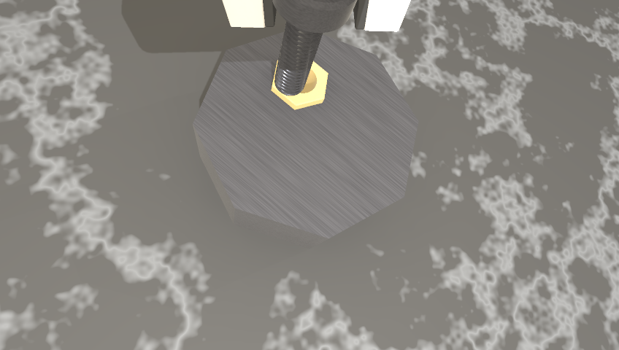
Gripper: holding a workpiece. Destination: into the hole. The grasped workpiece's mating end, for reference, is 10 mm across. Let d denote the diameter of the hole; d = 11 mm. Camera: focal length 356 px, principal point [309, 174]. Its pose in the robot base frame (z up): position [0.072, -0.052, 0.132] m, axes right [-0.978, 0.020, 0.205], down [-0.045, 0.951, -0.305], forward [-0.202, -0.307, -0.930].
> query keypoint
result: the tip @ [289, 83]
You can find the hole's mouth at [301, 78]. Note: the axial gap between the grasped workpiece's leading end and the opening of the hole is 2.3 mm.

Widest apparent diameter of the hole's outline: 33 px
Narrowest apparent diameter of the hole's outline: 28 px
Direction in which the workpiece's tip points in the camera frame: [-0.20, 0.30, 0.93]
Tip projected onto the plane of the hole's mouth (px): [288, 86]

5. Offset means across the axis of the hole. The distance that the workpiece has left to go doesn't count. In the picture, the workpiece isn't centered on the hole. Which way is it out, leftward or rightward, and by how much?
Leftward, 3.2 mm

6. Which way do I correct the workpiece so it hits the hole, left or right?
right

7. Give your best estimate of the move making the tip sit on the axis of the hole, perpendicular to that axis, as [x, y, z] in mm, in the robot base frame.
[-4.3, -3.6, 0.0]

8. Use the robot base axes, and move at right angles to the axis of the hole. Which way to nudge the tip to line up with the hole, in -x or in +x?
-x

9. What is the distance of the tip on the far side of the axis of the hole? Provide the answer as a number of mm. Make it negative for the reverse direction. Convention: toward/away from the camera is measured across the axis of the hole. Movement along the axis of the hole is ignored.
-4.6

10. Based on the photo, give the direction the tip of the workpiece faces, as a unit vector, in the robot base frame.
[0.00, 0.00, -1.00]

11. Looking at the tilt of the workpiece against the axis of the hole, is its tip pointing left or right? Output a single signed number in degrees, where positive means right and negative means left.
0

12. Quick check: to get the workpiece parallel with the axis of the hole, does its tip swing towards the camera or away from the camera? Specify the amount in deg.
0 degrees

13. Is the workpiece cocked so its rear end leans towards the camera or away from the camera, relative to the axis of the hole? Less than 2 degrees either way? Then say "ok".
ok
